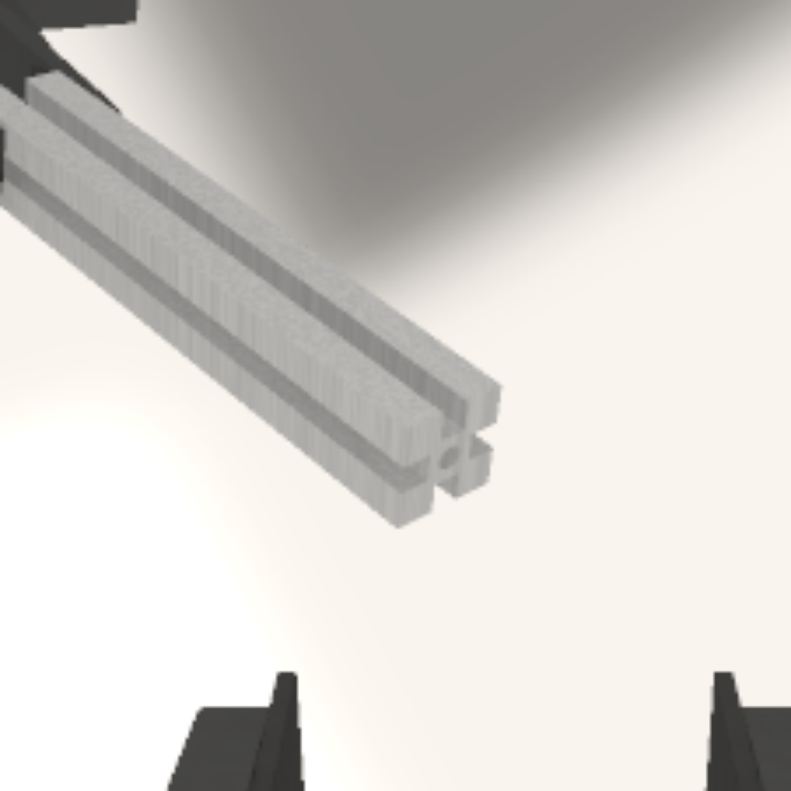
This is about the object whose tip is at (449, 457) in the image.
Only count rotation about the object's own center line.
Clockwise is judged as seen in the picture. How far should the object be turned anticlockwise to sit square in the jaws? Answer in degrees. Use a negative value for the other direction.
-8
